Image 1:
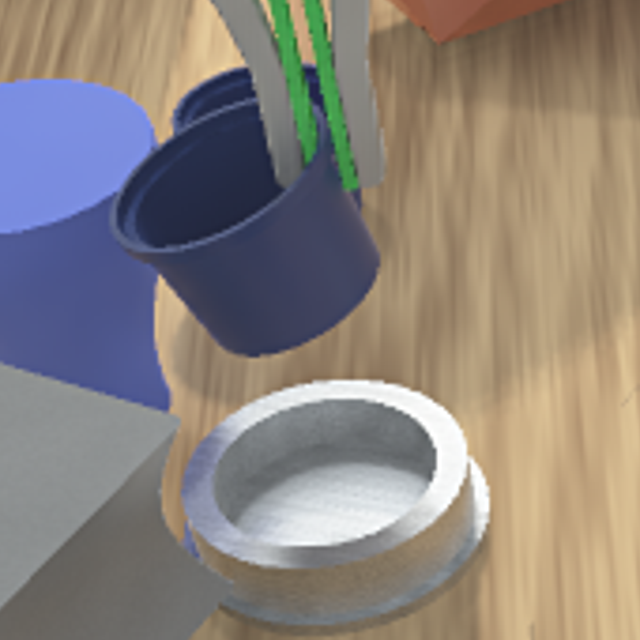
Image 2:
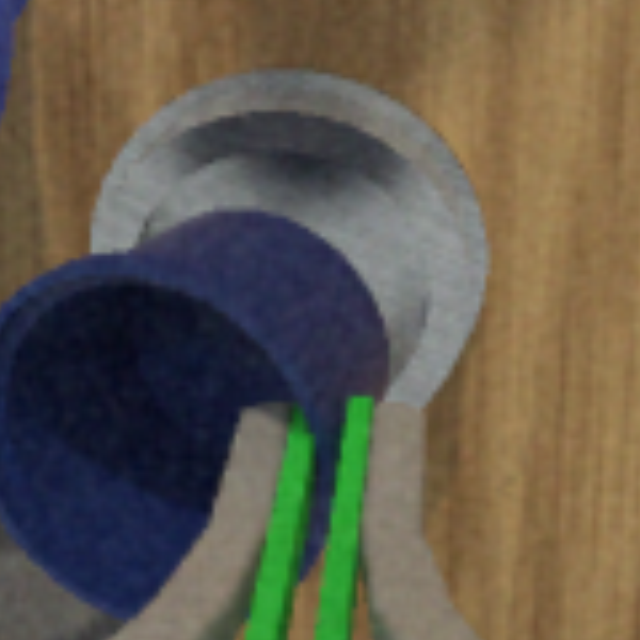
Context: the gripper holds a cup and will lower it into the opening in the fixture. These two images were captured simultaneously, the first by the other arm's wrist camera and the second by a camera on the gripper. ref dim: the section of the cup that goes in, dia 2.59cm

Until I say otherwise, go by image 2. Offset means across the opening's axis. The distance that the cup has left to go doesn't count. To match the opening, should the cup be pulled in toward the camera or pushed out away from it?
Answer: Pushed out
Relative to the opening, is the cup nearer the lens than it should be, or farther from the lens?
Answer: Nearer
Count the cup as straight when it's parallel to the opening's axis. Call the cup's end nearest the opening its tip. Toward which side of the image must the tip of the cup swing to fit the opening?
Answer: Left
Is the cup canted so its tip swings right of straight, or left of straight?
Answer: Right
